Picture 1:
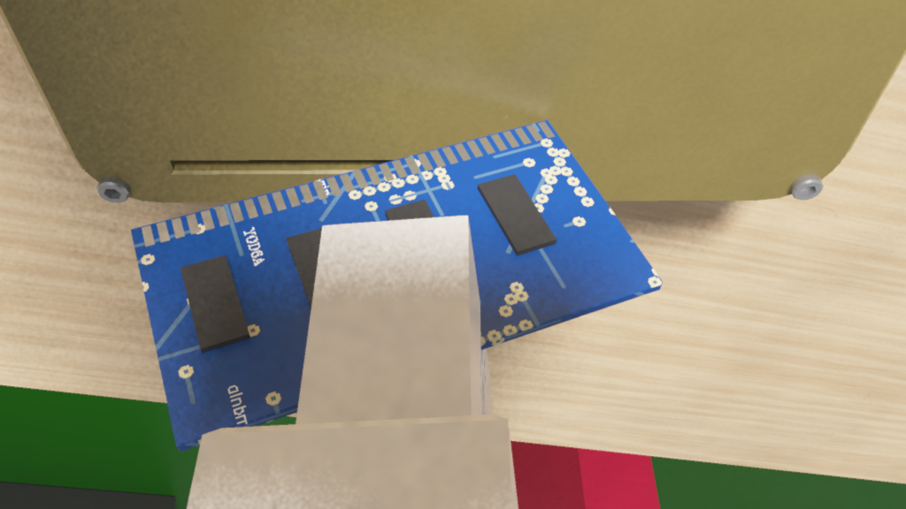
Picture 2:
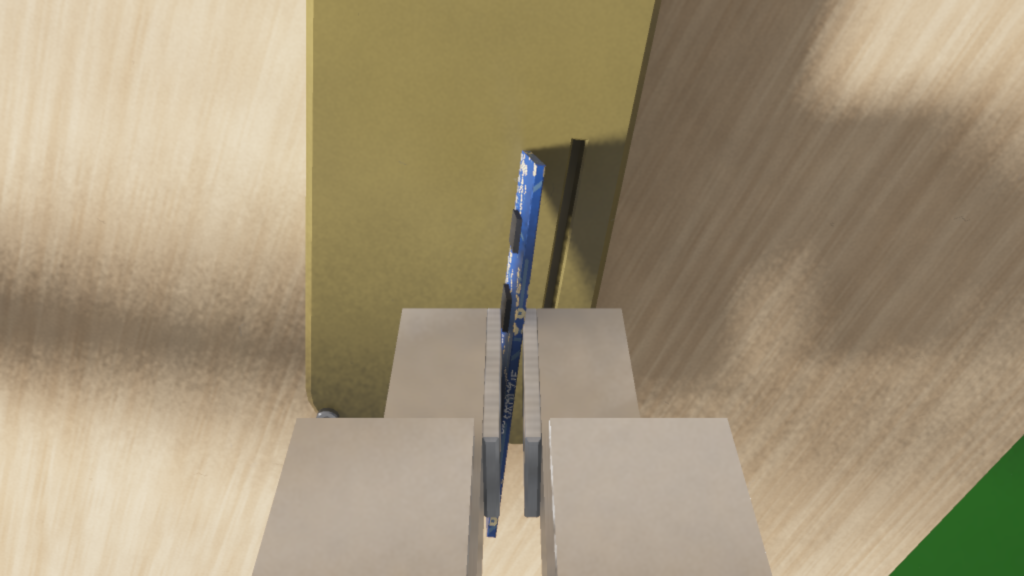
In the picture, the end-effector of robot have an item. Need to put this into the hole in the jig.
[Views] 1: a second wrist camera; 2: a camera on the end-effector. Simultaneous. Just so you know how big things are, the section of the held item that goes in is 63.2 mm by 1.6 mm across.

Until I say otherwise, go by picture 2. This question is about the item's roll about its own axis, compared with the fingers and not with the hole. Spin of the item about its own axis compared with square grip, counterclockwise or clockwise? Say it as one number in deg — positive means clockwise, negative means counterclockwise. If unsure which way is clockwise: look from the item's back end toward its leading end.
7

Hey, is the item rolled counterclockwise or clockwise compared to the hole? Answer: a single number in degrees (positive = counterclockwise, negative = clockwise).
-1

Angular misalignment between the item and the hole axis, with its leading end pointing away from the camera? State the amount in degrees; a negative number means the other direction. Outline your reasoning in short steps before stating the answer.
If it were straight, the item would be seen about 35° from end-on
It's seen about 14° from end-on
Its back end leans 35 - 14 = 21° towards the camera, so its leading end points away from the camera
Answer: 21

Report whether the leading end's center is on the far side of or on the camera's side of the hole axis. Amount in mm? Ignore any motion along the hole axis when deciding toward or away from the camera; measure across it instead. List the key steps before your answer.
Picture 2: leading end at (505, 309), hole at (554, 280)
Picture 1: leading end at (353, 173), hole at (366, 166)
Let g be the gap along the axis, d the offset away from picture 2's camera, and s the offset to the right in picture 2
s ≈ -10.3 mm
In picture 2 it looks 4.7 mm out along the axis: 0.54 g + 0.84 d + 0.04 s = 4.7
In picture 1 it looks -1.8 mm across the axis (right is positive): -0.95 d + 0.3 s = -1.8
Solving: g = 11.6 mm, d = -1.4 mm
Answer: 1.4 mm to the camera's side

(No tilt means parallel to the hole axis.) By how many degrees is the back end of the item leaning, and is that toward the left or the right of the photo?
3°, toward the right.

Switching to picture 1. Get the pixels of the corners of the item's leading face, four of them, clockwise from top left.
(138, 226), (540, 120), (539, 128), (141, 233)

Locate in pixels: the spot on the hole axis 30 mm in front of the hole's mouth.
(357, 318)

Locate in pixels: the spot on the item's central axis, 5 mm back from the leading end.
(364, 197)

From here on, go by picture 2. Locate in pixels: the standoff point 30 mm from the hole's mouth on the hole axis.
(564, 369)

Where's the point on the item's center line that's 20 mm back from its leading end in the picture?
(510, 336)

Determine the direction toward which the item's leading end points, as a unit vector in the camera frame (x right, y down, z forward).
[-0.05, -0.21, 0.98]

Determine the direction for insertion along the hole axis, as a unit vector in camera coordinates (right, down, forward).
[-0.02, -0.55, 0.84]

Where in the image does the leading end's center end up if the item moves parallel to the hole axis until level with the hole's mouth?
(505, 278)

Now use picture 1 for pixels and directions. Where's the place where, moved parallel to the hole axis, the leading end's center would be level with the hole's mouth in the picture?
(357, 120)

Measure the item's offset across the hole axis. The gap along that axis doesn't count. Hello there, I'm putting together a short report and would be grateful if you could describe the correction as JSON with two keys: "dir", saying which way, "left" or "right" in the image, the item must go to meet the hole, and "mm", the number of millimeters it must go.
{"dir": "right", "mm": 1.9}
